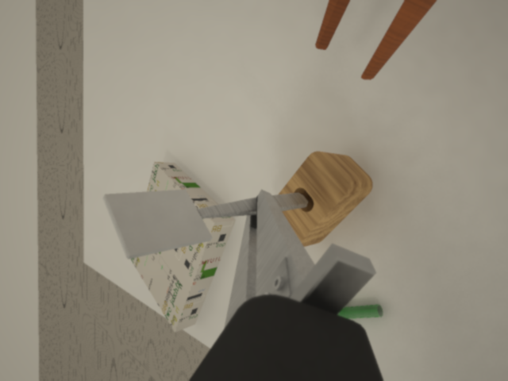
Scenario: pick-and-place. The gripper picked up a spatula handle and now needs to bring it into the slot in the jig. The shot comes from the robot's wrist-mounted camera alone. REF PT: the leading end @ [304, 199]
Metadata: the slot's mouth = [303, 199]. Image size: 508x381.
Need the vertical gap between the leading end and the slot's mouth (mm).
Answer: 6.1 mm
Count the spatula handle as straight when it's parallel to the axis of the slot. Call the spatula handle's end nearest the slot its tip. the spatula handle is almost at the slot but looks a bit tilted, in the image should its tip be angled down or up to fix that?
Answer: its tip should be angled down.
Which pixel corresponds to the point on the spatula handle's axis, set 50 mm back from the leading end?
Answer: [256, 206]
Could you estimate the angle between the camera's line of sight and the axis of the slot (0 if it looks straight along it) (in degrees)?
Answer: 35°
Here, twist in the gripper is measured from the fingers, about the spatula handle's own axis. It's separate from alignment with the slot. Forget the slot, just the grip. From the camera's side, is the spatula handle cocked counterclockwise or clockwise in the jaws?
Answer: clockwise
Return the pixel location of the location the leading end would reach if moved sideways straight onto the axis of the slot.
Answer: [298, 200]
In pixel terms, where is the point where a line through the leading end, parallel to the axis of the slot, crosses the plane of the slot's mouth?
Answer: [309, 199]
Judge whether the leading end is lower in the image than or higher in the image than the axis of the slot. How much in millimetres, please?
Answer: higher, 0.1 mm
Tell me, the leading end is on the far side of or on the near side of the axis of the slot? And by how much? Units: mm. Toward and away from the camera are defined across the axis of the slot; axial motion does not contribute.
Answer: near side, 5.1 mm
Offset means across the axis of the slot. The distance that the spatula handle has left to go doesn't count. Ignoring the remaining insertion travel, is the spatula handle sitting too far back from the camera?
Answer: No.
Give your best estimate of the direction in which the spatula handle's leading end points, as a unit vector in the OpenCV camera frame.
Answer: [0.68, -0.05, 0.73]
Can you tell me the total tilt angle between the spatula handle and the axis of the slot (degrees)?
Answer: 2°
